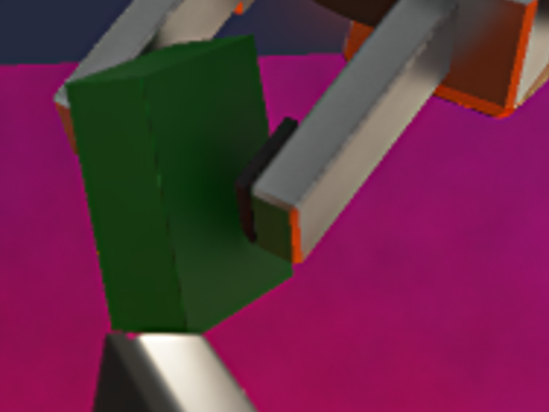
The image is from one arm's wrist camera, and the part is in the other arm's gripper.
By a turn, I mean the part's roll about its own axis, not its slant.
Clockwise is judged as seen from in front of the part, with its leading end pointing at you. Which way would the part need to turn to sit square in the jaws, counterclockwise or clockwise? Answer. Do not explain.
clockwise

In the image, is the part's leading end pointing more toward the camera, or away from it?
toward

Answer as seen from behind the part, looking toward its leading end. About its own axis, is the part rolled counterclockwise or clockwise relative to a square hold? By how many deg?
clockwise, 27.4 degrees

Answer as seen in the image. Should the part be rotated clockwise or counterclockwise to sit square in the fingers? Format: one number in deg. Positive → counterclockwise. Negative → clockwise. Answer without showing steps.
-27.4

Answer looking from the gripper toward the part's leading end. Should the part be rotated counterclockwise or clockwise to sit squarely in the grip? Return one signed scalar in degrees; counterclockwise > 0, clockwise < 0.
27.4
